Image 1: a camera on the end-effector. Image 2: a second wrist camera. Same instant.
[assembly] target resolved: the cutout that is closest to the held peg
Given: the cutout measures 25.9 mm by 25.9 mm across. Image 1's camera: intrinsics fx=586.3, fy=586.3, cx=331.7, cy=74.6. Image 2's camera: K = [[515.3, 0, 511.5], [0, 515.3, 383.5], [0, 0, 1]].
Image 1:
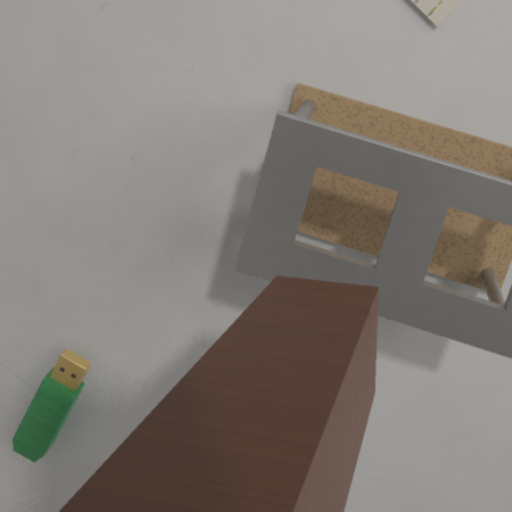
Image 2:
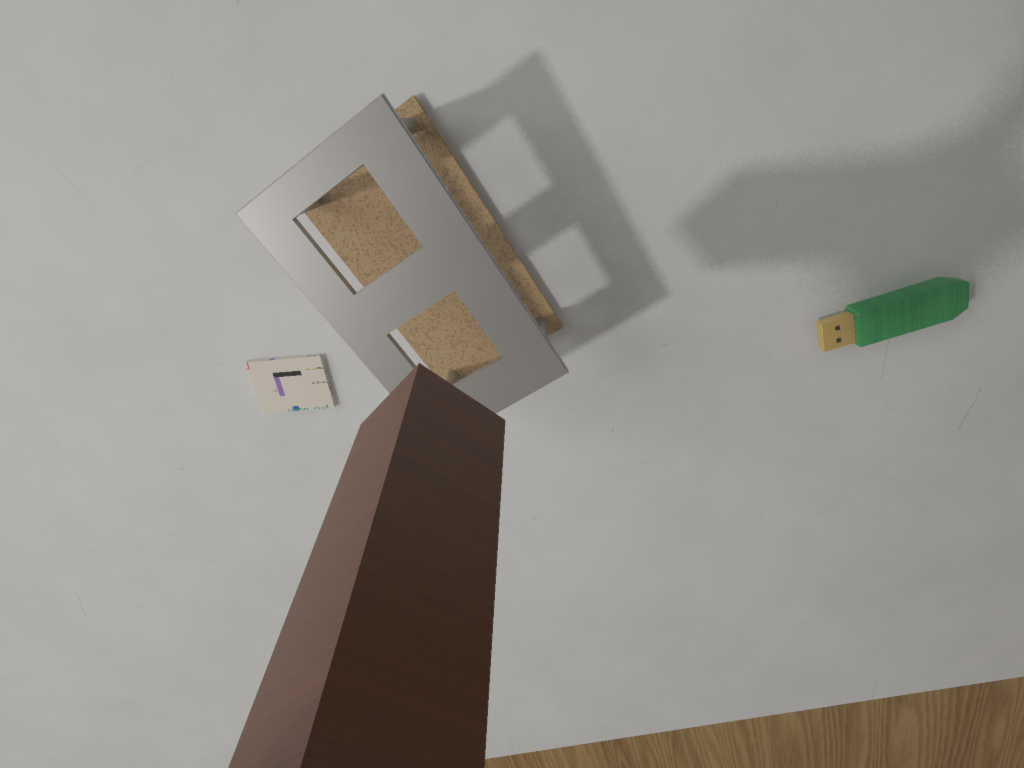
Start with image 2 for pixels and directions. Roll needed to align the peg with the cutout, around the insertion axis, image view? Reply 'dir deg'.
cw 15

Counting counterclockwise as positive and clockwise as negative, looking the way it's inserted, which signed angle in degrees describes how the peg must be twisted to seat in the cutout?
-15°

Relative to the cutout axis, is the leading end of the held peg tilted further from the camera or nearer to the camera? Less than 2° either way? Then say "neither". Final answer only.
nearer

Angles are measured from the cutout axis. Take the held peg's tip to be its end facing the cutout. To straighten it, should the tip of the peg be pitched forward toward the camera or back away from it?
The tip should be pitched back away from the camera.

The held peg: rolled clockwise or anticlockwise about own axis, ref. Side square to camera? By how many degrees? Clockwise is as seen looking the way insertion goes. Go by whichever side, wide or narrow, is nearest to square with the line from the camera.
clockwise, 26°

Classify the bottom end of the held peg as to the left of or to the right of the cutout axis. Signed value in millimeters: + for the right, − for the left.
2.6

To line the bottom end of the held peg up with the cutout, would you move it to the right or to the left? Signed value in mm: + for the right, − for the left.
-2.6

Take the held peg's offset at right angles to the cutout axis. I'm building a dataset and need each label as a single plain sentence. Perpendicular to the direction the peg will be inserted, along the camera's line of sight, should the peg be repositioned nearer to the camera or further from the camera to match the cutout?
It should be repositioned further from the camera.

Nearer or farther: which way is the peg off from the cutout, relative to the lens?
Nearer
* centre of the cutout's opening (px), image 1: [346, 218]
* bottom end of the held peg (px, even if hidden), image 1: [326, 331]
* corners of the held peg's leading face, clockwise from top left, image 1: [283, 279], [373, 289], [370, 384], [280, 370]
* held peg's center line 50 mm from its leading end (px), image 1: [245, 485]
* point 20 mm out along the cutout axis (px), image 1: [340, 248]
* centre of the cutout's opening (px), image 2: [445, 346]
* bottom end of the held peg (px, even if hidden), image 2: [433, 418]
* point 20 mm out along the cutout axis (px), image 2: [435, 374]
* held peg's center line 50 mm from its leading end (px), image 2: [380, 650]
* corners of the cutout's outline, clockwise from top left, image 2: [386, 335], [454, 290], [503, 357], [437, 397]
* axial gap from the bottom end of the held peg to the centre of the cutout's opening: 49.7 mm
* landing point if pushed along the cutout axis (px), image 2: [457, 335]
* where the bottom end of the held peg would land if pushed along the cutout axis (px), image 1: [343, 234]

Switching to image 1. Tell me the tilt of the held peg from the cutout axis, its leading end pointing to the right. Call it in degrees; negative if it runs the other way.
8

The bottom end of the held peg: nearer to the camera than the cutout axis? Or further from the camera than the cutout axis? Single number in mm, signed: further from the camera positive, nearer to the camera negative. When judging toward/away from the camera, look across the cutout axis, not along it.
5.3

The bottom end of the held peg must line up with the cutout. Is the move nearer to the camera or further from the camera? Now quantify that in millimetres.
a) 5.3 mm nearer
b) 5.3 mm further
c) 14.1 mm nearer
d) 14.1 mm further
a
